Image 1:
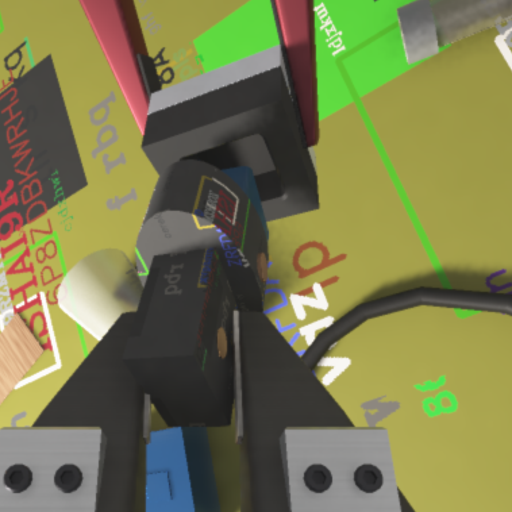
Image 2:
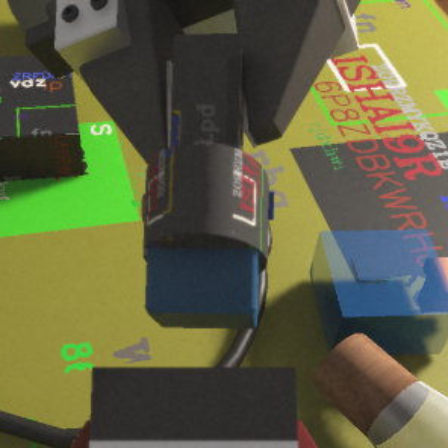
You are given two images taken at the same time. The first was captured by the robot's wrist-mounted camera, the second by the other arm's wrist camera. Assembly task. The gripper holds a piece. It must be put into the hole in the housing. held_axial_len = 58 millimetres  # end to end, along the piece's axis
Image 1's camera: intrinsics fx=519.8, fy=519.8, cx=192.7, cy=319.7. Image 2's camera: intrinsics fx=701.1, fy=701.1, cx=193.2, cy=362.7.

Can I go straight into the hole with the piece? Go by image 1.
Not yet. Swing the piece's back end 5.0° right and 6.8° away from the camera, pivoting on its tip. Turn it 5.8° counterclockwise, as seen from its back end. Move the piece 3.7 mm right and 2.8 mm away from the camera. Then push it straight in.
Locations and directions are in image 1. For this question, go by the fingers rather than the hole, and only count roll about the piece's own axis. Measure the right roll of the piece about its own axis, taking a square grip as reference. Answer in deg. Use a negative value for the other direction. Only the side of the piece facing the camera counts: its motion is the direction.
-18.2
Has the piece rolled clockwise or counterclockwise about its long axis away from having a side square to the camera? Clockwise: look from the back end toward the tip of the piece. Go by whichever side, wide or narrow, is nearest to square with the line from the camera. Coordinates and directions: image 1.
counterclockwise
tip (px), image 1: (219, 207)
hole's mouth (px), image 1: (234, 179)
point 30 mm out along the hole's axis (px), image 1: (230, 262)
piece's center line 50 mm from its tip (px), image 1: (186, 360)
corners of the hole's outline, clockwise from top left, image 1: (179, 160), (260, 134), (286, 197), (212, 217)
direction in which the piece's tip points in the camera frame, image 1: [0.16, -0.76, 0.62]
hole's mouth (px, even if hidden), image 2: (193, 386)
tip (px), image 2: (204, 321)
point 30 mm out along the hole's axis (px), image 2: (193, 258)
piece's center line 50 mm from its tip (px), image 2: (210, 100)
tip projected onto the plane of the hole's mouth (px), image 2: (204, 383)
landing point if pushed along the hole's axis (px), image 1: (221, 171)
